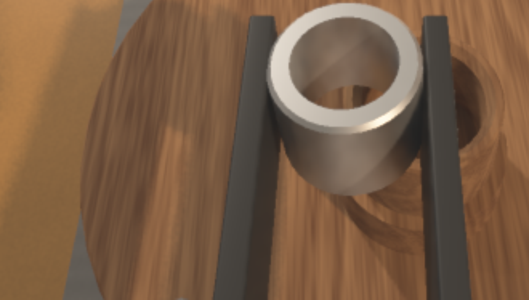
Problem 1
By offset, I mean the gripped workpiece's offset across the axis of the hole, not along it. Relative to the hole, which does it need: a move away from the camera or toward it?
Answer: away
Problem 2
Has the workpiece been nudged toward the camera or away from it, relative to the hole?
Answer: Toward it
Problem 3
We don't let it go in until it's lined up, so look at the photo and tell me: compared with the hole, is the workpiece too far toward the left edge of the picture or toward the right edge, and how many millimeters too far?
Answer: Toward the left edge, 10 mm
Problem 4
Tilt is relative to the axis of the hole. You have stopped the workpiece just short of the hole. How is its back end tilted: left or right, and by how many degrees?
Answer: Left, 2°
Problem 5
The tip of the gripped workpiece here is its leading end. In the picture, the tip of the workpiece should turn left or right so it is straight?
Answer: left
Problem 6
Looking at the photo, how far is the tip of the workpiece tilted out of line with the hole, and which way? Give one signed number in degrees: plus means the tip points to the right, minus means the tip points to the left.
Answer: 2°
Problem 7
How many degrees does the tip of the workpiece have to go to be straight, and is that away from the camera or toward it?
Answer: 2°, away from the camera
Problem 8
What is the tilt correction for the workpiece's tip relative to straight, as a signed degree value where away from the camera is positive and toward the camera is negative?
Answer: +2°
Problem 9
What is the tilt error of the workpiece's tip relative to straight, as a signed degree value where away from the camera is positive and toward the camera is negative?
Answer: -2°
